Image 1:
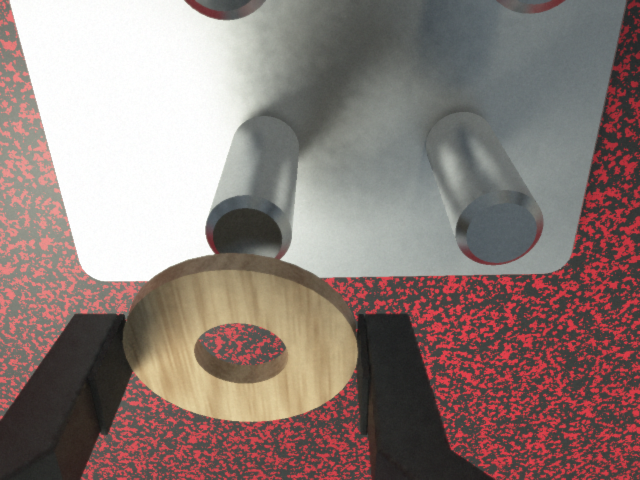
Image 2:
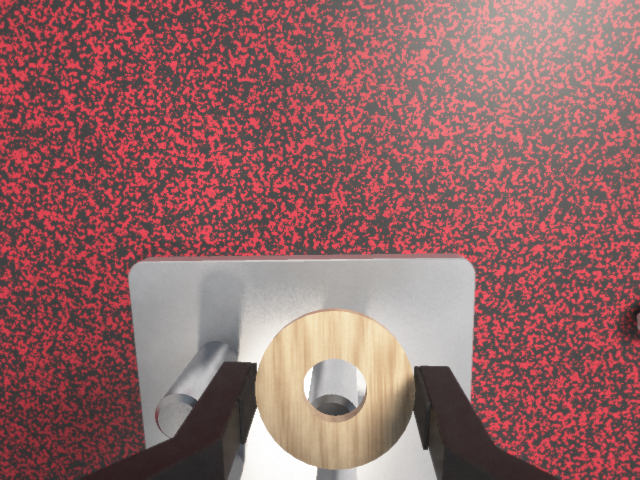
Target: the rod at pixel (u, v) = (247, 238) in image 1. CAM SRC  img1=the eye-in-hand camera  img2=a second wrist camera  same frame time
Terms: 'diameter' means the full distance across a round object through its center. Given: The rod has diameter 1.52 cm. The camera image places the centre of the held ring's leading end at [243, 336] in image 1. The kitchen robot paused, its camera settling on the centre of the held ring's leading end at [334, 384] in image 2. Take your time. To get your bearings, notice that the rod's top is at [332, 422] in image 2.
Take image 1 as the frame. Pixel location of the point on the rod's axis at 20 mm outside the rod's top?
[233, 310]
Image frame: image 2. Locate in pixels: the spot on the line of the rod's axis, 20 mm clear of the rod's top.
[330, 471]
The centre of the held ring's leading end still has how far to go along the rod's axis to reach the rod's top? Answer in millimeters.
7.6 mm
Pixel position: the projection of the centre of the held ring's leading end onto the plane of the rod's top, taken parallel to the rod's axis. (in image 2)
[335, 371]
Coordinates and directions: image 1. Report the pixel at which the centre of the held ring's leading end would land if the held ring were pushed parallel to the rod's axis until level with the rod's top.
[248, 309]
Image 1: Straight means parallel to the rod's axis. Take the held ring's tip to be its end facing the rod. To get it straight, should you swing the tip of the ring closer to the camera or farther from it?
farther
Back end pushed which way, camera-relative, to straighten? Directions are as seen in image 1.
Toward the camera.
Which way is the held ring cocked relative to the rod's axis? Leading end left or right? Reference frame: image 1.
Left
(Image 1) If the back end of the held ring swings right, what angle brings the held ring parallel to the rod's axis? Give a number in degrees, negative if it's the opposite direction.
-2
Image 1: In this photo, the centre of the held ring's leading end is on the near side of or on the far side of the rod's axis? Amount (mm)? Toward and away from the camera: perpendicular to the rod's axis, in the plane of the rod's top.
15.2 mm to the far side
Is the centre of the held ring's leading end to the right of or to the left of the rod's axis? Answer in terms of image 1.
Right
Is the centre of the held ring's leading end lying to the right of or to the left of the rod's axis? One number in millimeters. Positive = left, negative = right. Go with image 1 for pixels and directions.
-2.3
